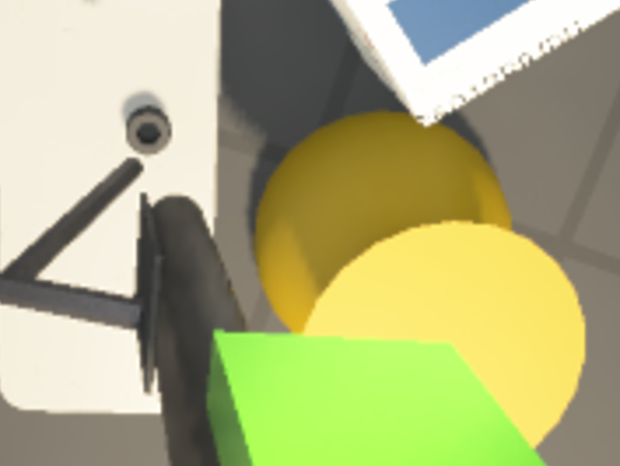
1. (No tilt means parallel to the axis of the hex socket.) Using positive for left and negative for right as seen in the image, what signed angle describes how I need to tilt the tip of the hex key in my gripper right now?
16°

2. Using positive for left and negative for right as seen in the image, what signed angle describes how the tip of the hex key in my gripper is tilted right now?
-16°

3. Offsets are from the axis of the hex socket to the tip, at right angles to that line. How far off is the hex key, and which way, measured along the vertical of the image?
2.0 mm toward the top

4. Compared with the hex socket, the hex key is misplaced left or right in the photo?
Left

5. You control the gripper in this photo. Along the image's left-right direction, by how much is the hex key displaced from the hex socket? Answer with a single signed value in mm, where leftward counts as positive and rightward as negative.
+1.7 mm
